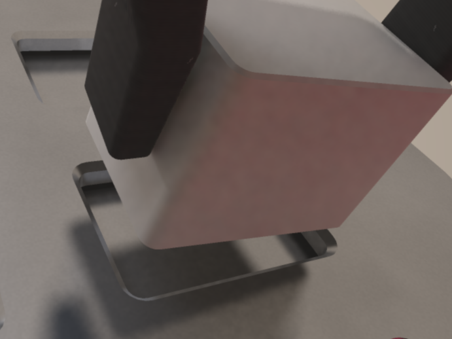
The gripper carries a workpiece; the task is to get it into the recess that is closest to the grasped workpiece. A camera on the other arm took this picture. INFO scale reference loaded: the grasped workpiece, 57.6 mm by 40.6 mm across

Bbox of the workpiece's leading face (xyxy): [84, 119, 341, 250]
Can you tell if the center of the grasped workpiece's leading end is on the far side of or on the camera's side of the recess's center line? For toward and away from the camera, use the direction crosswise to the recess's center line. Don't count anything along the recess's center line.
Camera's side
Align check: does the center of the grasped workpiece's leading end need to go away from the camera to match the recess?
Yes
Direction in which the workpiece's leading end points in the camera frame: [-0.35, 0.71, 0.60]
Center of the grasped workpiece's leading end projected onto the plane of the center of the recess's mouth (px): (200, 213)
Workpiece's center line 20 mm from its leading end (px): (253, 110)
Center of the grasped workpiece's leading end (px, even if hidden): (216, 174)
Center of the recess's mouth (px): (206, 208)
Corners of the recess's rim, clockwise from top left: (76, 168), (255, 147), (335, 247), (134, 296)
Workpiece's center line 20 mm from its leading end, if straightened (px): (242, 107)
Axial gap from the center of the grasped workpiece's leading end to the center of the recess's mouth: 13.9 mm
